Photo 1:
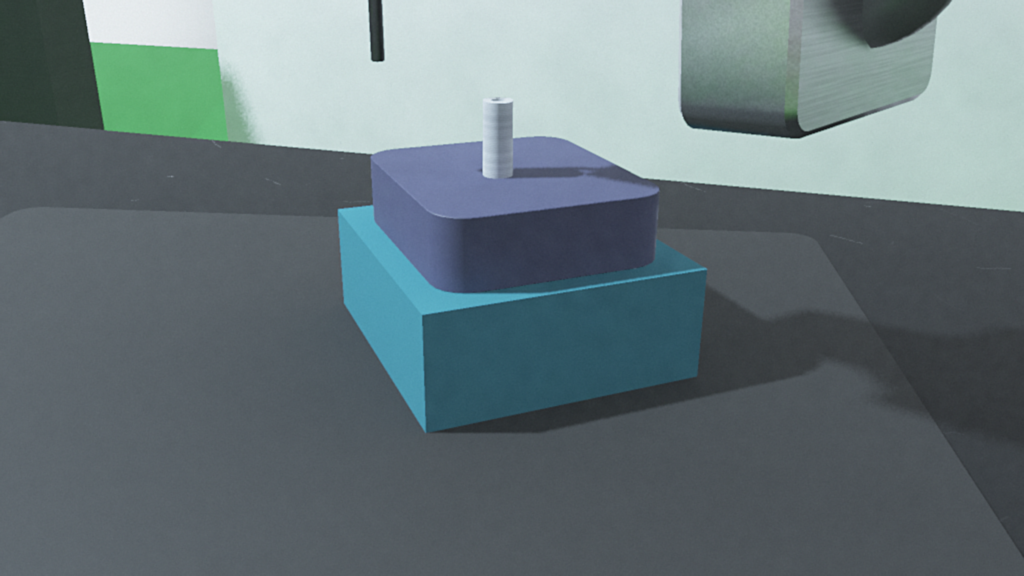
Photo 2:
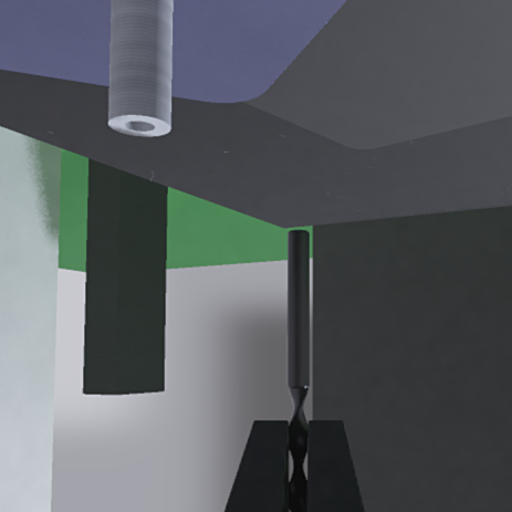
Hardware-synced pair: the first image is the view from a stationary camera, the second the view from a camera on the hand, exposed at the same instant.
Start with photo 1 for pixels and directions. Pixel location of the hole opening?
(498, 100)

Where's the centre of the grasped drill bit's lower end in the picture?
(378, 61)

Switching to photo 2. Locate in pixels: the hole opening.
(139, 126)

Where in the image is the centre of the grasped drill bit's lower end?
(298, 231)

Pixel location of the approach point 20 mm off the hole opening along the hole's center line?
(137, 260)

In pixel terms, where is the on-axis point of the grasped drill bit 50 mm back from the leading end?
(298, 504)

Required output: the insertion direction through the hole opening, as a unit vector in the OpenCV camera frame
[0.00, -1.00, 0.07]

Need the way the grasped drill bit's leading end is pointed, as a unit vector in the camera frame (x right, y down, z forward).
[0.00, -1.00, 0.07]

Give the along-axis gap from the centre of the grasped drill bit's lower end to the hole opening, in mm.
10.6 mm

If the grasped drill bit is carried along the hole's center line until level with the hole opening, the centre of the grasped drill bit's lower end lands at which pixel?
(298, 175)

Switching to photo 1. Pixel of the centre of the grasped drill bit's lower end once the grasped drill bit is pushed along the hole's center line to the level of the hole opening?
(379, 98)

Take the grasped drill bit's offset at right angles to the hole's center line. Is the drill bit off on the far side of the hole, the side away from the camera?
Yes

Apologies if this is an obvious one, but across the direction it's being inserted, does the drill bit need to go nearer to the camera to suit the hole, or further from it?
nearer

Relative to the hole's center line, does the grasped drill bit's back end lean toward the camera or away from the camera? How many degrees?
0.0°

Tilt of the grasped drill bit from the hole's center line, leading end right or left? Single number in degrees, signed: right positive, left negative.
0.0
